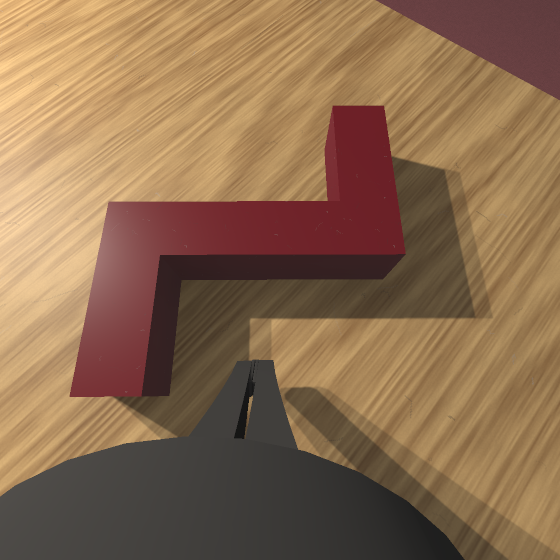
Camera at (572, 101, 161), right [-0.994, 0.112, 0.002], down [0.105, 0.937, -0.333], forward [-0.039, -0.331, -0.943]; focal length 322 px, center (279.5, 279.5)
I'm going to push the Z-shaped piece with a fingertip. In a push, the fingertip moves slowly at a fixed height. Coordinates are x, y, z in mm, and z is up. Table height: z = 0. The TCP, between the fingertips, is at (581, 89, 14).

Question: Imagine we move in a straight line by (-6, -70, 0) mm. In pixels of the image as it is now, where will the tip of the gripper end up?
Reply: (255, 225)

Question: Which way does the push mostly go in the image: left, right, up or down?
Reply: up

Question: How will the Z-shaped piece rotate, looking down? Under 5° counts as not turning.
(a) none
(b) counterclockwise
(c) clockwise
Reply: a
